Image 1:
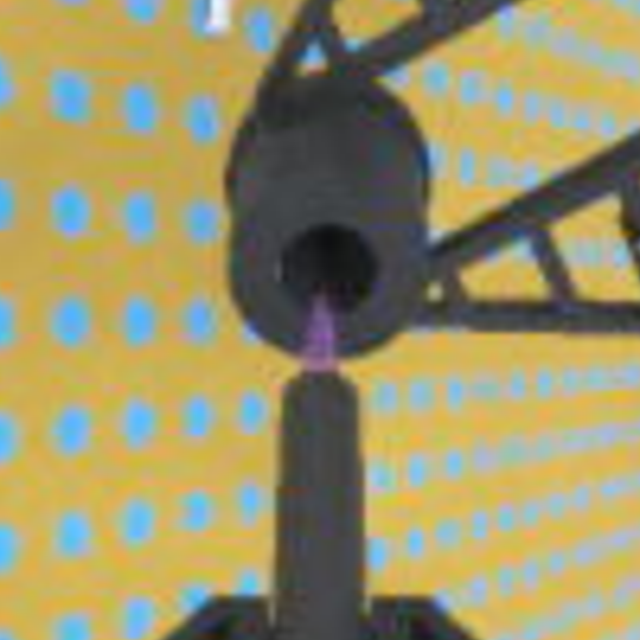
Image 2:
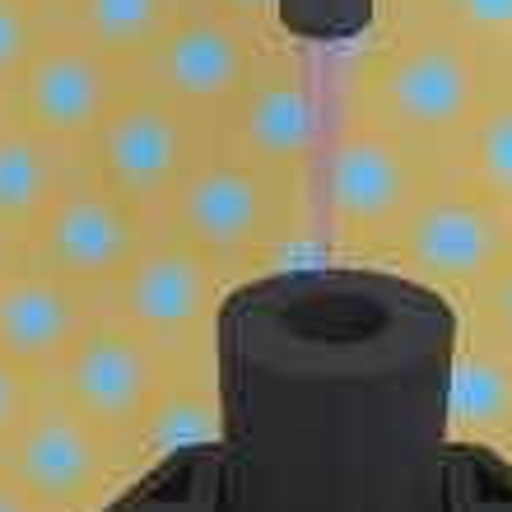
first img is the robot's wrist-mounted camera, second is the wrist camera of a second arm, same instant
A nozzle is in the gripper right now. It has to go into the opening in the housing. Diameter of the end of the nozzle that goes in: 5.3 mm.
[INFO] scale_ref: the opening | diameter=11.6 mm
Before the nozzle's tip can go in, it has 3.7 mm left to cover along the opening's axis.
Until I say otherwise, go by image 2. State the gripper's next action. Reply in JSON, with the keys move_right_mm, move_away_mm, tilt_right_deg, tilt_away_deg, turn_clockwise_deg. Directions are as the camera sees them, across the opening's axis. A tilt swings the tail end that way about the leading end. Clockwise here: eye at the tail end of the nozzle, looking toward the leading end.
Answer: {"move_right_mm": 1.2, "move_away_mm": -1.7, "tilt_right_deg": 0, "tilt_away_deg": 0, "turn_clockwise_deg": 0}
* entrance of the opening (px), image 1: (328, 270)
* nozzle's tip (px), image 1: (320, 298)
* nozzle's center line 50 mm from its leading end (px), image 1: (320, 543)
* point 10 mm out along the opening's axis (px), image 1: (329, 307)
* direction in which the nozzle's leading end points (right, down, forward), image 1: [0.03, -0.60, 0.80]
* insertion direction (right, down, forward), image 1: [0.03, -0.60, 0.80]
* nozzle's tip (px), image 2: (324, 276)
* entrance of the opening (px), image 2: (335, 317)
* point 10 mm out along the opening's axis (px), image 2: (337, 224)
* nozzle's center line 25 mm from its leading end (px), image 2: (325, 18)
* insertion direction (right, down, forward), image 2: [-0.01, 0.84, 0.54]
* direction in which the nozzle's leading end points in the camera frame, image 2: [-0.01, 0.84, 0.54]
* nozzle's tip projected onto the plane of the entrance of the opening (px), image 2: (324, 310)
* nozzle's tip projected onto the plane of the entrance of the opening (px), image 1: (320, 284)
